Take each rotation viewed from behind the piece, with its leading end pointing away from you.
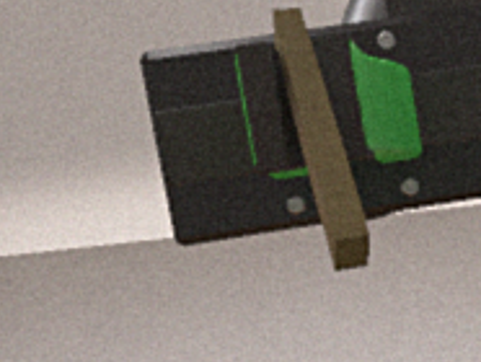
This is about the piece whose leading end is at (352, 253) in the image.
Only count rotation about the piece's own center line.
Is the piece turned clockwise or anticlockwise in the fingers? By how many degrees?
anticlockwise, 10 deg
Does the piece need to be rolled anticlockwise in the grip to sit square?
no
